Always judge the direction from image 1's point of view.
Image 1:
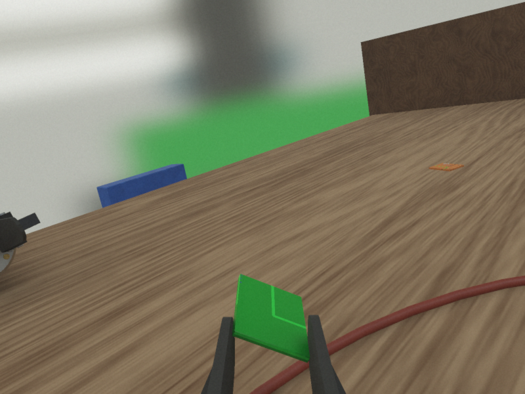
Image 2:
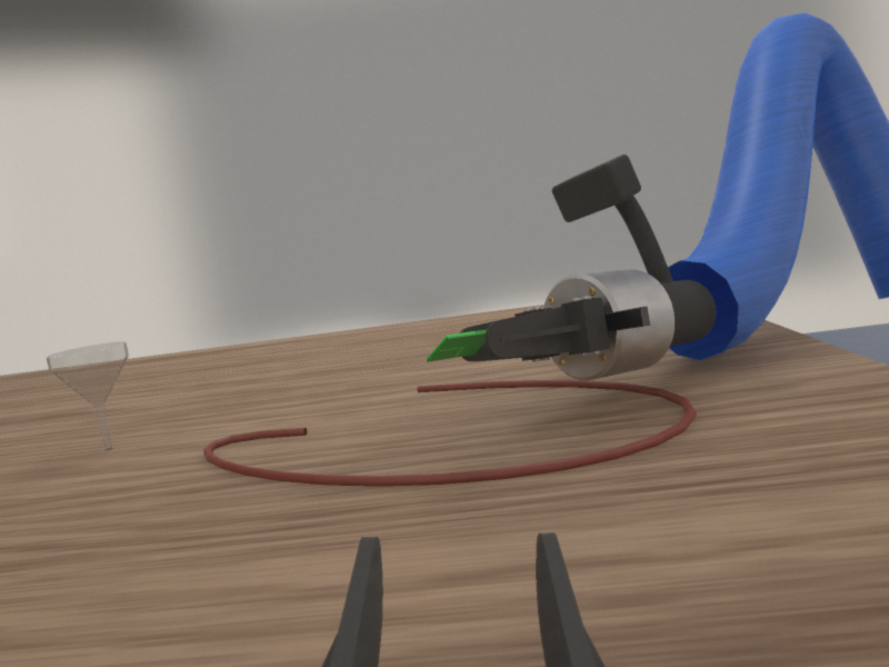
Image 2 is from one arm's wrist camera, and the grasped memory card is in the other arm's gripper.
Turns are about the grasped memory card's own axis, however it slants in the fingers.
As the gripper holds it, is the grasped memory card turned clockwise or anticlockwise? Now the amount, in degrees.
clockwise, 25 degrees

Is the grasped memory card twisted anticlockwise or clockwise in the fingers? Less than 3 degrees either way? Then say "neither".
clockwise
